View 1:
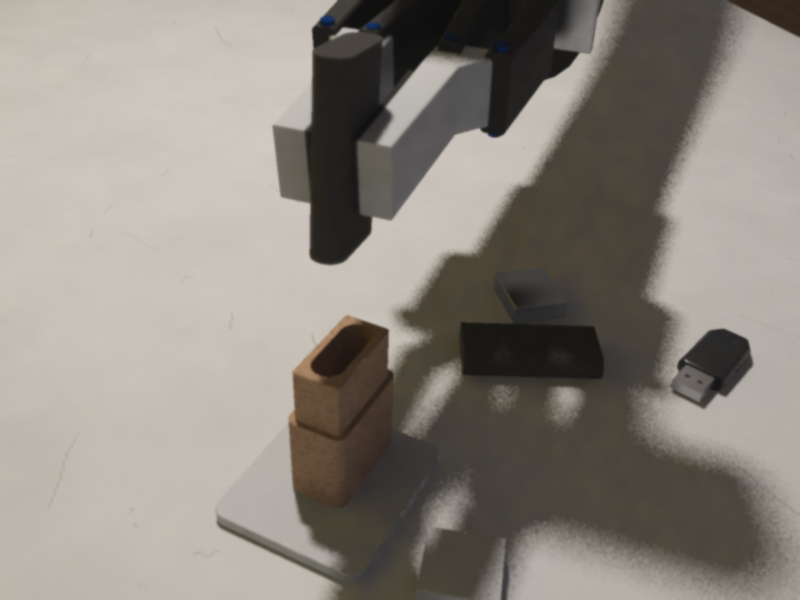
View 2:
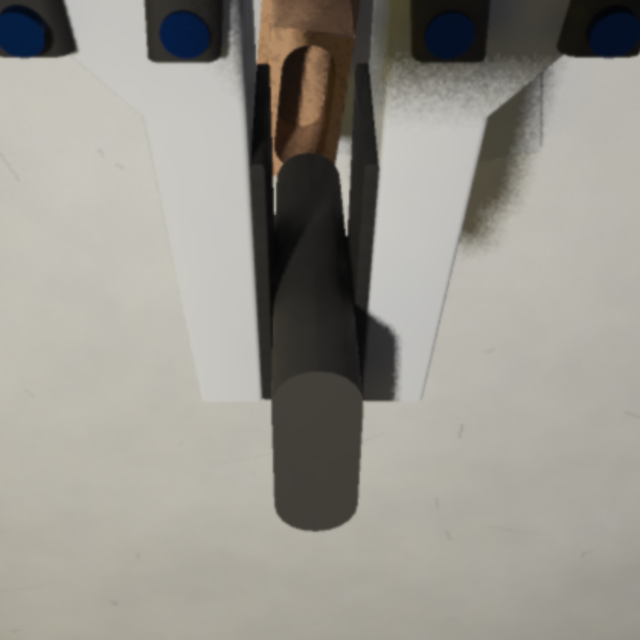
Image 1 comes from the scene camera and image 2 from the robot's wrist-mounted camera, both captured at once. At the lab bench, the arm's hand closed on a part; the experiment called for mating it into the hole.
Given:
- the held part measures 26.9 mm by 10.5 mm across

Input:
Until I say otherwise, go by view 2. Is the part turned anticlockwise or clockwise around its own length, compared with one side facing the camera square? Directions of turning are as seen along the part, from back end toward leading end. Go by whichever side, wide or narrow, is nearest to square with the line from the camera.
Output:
clockwise
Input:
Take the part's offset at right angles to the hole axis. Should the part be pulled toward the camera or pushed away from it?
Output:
pulled
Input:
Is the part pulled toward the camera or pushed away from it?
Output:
pushed
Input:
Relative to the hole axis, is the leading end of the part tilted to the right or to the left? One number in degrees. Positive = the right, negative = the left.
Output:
0
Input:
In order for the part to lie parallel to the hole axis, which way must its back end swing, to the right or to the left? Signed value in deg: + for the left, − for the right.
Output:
0
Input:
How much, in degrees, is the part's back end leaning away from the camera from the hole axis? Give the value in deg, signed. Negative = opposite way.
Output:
-5
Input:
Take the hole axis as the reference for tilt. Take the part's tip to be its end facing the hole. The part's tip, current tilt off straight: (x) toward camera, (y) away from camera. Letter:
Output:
y
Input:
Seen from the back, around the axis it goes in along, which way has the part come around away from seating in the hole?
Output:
Counterclockwise
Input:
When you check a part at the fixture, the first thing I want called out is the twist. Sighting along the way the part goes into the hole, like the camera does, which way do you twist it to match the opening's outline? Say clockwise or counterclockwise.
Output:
clockwise
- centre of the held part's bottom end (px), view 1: (341, 242)
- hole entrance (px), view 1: (342, 349)
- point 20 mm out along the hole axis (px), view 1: (341, 295)
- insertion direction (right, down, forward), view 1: [-0.03, 0.81, 0.59]
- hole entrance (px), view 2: (304, 110)
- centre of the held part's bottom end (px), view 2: (308, 226)
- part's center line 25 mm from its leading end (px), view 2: (311, 314)
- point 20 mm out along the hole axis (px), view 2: (305, 163)
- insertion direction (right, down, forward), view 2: [-0.01, -0.68, 0.73]
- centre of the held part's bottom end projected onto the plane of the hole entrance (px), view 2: (306, 113)
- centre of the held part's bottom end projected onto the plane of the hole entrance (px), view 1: (342, 351)
